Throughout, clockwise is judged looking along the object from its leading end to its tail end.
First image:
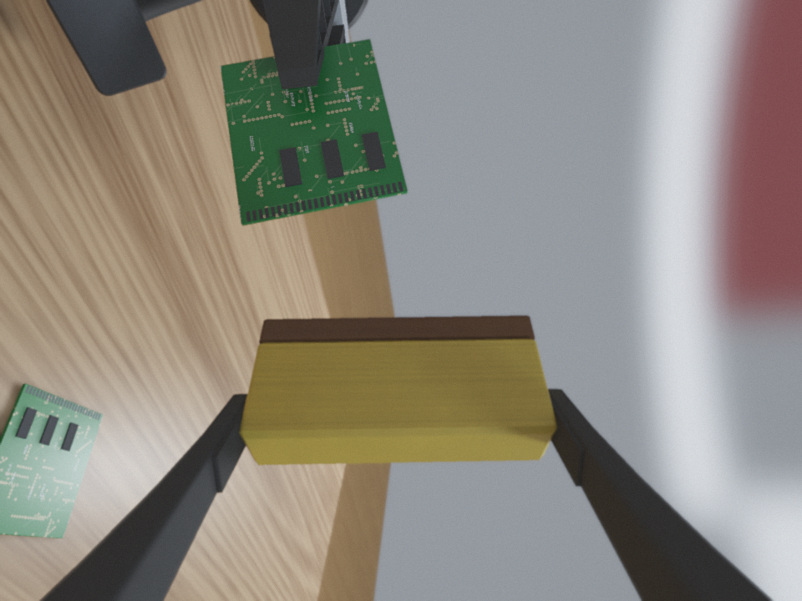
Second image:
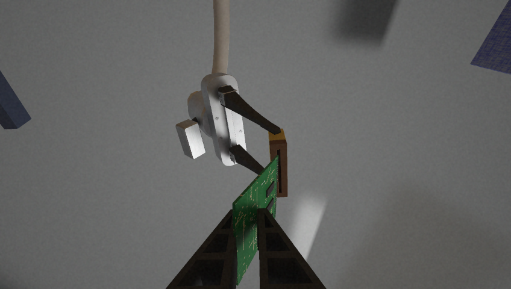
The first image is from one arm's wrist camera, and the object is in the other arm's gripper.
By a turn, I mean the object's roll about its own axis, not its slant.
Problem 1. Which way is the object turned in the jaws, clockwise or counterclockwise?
Counterclockwise

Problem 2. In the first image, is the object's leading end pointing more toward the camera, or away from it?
Toward
